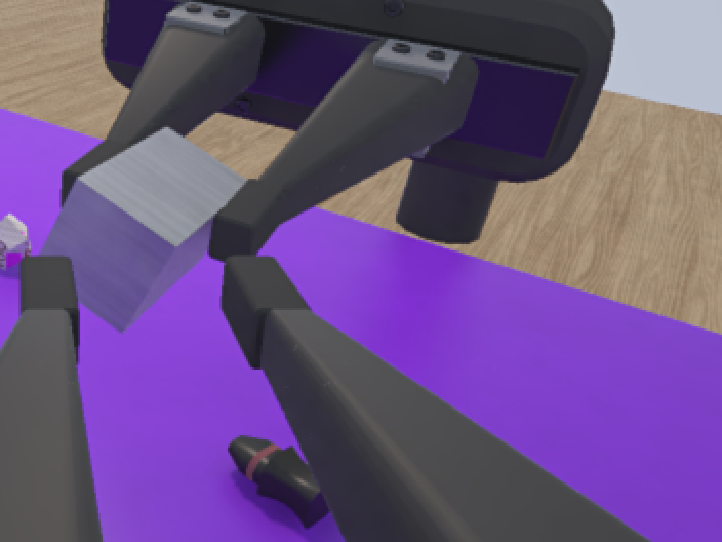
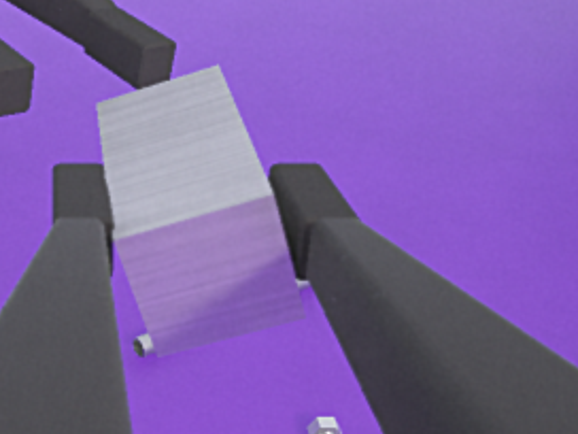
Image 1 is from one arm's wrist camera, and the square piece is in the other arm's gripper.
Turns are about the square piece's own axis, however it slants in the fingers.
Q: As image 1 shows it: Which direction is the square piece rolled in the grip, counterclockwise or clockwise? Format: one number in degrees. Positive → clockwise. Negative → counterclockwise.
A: 19.2

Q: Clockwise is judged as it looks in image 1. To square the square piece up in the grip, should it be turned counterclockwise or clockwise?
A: counterclockwise

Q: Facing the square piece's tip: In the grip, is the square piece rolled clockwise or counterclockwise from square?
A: clockwise
